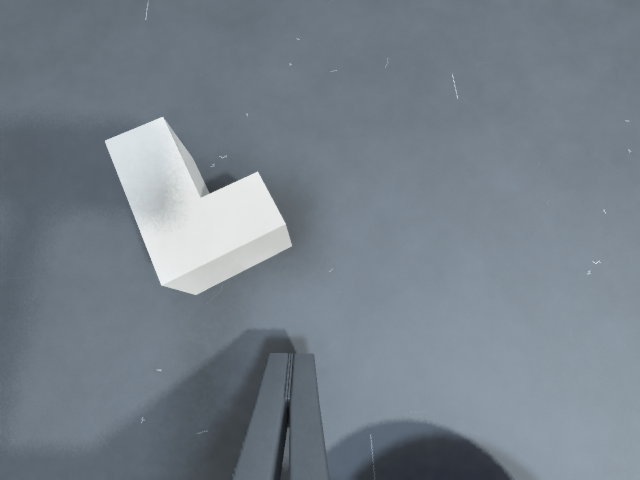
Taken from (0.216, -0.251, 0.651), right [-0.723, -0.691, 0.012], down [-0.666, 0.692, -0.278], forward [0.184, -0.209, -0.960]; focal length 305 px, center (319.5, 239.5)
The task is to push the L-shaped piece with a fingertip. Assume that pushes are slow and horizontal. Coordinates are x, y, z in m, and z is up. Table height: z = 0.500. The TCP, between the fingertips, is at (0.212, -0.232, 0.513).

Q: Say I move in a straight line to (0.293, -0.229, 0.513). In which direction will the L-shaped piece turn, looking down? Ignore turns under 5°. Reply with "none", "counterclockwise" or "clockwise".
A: clockwise
